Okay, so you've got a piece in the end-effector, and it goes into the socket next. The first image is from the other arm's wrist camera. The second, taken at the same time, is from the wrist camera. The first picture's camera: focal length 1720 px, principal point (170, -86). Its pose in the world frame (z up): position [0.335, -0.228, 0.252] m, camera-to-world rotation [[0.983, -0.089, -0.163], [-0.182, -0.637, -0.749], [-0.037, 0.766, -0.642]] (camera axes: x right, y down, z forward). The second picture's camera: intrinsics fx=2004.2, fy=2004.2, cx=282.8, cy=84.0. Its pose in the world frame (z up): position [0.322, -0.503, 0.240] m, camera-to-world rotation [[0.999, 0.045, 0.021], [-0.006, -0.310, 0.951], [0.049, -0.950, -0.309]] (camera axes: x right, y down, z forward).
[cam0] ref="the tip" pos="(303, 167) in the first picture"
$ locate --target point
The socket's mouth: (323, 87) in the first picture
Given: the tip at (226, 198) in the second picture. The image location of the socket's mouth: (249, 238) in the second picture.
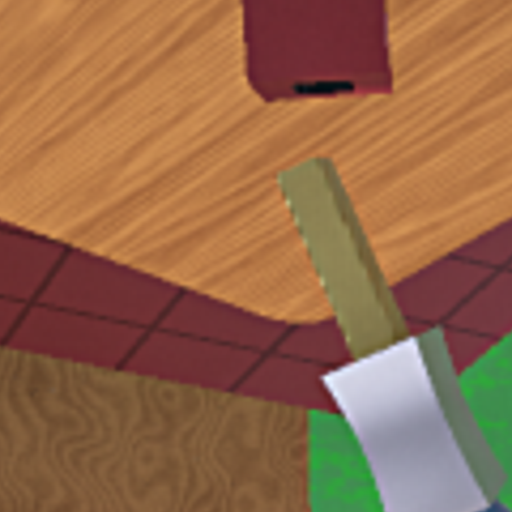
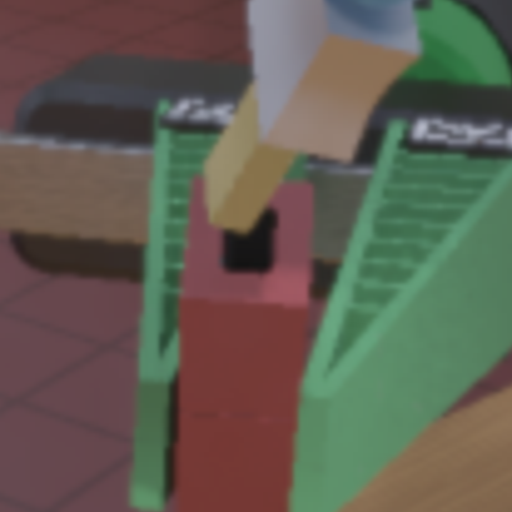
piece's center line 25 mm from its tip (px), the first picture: (437, 471)
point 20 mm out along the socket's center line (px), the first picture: (341, 346)
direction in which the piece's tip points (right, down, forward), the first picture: [-0.38, -0.88, 0.27]
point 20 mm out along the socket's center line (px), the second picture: (257, 76)
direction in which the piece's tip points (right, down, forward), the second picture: [-0.39, 0.64, 0.66]
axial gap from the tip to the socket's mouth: 6.1 mm
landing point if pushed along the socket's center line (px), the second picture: (224, 244)
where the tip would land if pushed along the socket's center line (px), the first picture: (298, 90)

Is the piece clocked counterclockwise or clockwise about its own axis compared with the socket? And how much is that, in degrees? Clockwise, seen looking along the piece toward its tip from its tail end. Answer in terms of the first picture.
counterclockwise, 8 degrees

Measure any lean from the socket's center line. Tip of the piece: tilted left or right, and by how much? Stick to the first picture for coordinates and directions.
Left by 20°

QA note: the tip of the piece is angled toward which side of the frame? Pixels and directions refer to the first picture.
Left

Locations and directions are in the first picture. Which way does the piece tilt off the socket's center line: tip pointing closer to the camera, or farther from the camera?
farther

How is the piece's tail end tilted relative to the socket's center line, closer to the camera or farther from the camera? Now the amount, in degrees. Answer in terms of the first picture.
closer, 2 degrees

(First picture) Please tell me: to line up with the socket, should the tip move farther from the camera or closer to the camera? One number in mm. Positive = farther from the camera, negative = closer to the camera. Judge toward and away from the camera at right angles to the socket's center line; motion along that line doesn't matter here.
-1.0

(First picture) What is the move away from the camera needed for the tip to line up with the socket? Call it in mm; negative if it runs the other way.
-1.0
